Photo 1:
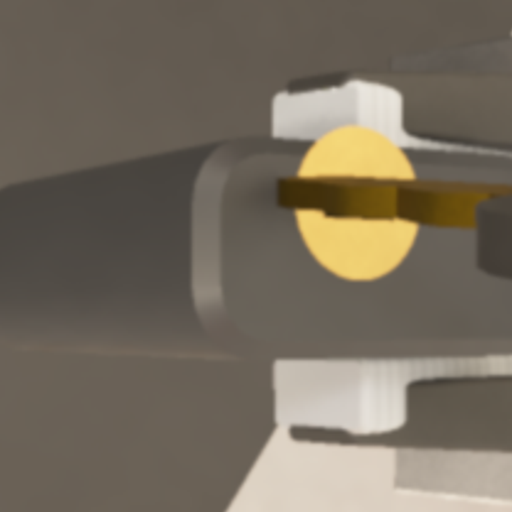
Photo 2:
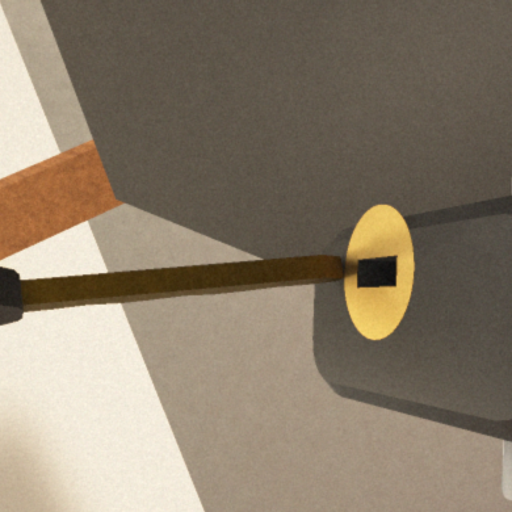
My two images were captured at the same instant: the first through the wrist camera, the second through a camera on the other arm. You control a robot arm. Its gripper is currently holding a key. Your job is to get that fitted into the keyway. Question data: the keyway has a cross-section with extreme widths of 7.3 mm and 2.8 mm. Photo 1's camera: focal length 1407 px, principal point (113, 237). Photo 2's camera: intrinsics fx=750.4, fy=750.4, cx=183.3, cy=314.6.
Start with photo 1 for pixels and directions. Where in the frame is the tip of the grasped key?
(287, 191)
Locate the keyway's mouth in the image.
(358, 202)
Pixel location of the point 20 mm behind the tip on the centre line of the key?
(449, 204)
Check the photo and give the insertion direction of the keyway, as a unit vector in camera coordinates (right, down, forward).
[-0.47, 0.05, 0.88]
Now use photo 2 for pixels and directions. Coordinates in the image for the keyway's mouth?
(376, 272)
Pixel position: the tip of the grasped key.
(338, 269)
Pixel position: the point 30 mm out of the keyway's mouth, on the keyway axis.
(58, 256)
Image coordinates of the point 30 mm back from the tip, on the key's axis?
(47, 294)
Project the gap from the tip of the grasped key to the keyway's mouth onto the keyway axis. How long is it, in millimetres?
0.3 mm
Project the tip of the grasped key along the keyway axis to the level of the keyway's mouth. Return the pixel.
(340, 269)
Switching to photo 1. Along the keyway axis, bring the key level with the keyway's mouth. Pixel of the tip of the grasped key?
(285, 191)
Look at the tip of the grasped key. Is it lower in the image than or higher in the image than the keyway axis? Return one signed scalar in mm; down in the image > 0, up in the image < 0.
-1.7
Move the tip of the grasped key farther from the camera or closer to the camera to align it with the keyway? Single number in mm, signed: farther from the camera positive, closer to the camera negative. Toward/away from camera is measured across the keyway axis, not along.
7.2
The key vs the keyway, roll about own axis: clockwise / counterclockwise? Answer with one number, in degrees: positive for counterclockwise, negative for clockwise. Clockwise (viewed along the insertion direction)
7
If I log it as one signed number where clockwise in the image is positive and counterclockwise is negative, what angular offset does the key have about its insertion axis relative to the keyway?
-7°
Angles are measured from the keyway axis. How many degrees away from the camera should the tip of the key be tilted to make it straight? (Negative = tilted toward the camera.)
-3°
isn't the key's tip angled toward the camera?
no
